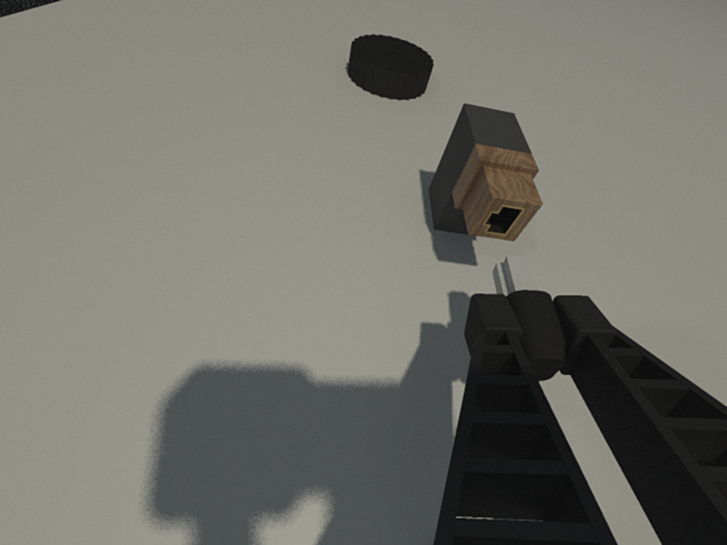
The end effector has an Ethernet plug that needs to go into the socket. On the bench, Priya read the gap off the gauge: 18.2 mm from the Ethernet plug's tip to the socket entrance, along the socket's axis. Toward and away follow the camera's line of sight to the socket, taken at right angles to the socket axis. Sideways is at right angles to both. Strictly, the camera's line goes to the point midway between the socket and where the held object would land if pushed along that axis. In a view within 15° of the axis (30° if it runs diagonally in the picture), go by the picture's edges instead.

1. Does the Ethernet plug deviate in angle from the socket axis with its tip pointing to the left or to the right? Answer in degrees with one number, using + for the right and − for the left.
1
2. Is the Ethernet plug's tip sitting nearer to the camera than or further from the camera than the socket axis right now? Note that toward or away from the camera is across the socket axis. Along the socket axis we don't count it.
further
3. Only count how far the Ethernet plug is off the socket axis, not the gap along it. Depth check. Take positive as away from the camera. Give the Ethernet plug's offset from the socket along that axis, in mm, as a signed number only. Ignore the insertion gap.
+2.3
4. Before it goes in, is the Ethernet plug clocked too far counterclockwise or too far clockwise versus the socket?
counterclockwise
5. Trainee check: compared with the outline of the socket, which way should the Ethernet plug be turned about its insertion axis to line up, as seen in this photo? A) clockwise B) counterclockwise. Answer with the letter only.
A
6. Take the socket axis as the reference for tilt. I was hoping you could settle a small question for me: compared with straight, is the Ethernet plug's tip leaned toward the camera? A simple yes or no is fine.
No
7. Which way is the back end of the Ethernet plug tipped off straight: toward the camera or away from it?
The back end is tipped toward the camera.
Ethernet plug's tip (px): (511, 267)
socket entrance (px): (504, 220)
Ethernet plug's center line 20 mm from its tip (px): (525, 321)
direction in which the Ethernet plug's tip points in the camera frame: [0.06, -0.77, 0.63]
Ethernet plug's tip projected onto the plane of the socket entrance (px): (499, 226)
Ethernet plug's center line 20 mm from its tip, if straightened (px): (527, 322)
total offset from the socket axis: 3.0 mm
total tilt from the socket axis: 3 degrees
